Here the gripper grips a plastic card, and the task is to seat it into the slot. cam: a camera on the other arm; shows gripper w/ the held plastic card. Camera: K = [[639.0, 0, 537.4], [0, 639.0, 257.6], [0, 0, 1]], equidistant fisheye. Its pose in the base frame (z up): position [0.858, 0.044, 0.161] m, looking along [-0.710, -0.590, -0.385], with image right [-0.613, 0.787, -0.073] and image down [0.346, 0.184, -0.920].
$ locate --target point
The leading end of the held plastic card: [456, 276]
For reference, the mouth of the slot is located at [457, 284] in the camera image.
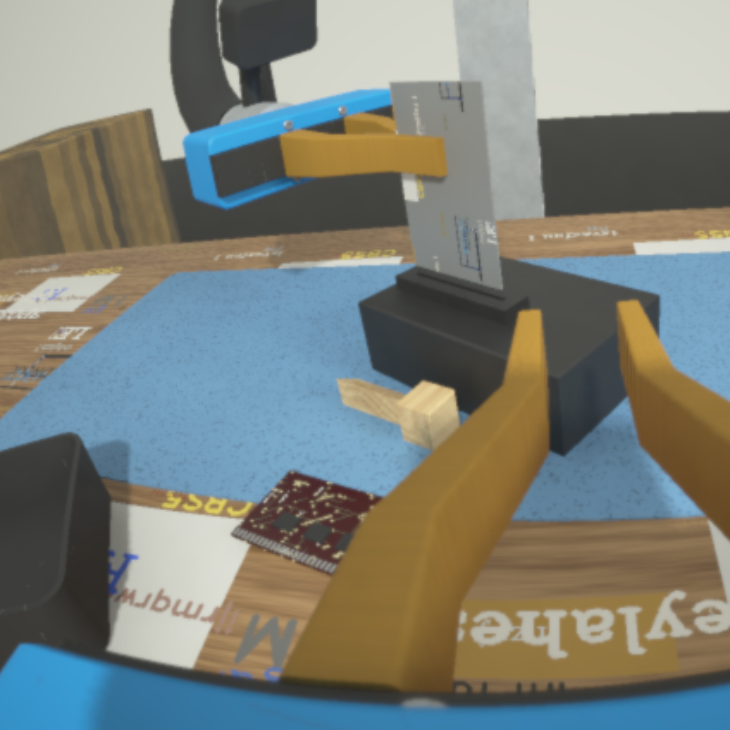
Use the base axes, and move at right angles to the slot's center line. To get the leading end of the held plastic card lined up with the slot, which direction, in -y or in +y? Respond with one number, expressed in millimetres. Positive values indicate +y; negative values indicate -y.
0
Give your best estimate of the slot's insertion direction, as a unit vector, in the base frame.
[0.00, 0.00, -1.00]
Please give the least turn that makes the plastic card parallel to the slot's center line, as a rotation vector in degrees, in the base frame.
[0, 0, 0]
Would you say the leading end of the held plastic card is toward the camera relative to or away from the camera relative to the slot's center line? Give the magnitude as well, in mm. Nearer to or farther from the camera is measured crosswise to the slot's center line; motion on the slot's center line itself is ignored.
Away, 1 mm
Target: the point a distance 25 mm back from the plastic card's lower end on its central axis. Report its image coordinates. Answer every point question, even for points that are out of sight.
[449, 223]
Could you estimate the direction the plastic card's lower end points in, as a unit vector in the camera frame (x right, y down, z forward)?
[0.07, 0.92, 0.39]
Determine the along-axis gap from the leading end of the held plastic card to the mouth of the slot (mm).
4 mm
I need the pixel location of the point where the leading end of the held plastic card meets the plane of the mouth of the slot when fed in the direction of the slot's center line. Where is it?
[457, 284]
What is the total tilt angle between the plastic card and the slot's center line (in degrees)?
0°
